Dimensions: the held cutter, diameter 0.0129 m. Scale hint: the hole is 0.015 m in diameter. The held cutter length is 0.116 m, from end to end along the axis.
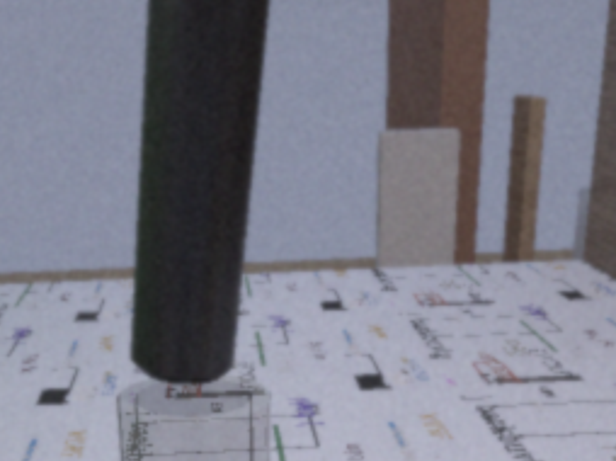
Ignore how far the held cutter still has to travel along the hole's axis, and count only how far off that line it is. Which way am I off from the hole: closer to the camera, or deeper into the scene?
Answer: Closer to the camera.
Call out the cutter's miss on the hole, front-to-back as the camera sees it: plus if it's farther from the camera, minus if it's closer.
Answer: -1.8 mm
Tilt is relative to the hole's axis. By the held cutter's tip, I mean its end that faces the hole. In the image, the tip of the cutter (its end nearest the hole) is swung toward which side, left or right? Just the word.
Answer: left
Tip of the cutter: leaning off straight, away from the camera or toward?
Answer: Away
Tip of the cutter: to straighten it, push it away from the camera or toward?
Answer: Toward
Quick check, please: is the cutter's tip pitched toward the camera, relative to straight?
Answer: No
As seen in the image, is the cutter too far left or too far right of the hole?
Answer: Too far left
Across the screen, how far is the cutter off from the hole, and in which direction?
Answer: 1.4 mm to the left
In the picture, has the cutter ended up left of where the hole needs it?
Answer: Yes
